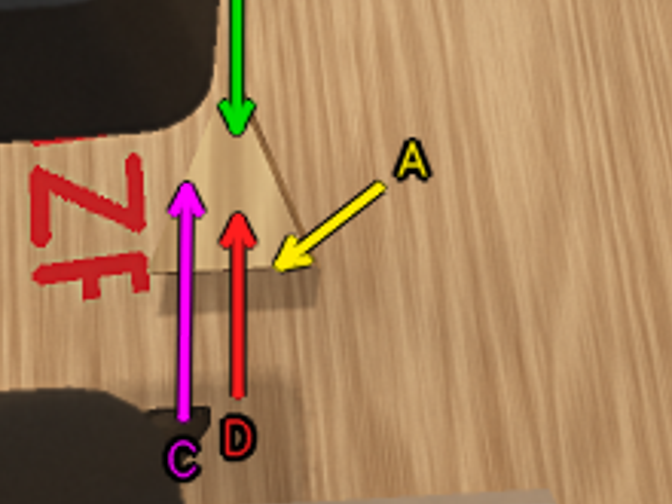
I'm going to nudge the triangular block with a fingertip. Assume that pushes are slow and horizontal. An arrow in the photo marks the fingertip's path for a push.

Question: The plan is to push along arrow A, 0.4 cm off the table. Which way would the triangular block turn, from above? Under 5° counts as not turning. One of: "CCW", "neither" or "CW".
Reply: CW
